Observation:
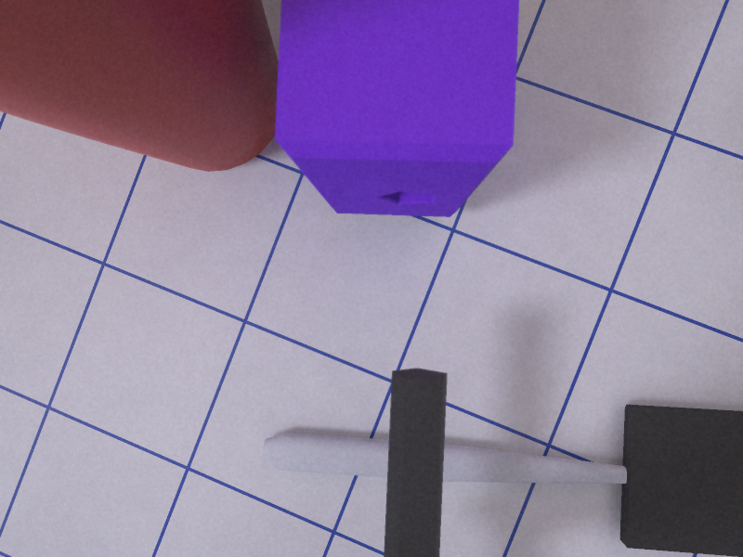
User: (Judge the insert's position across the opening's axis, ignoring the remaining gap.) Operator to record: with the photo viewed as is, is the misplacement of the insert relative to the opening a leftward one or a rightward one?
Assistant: Rightward
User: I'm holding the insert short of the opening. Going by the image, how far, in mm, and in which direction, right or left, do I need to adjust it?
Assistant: 3.3 mm, left
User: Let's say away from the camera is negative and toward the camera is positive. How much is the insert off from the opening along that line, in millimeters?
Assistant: +2.6 mm
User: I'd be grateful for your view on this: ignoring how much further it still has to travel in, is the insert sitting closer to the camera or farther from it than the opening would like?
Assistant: closer
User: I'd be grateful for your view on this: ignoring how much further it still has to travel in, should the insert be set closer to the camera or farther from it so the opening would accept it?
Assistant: farther
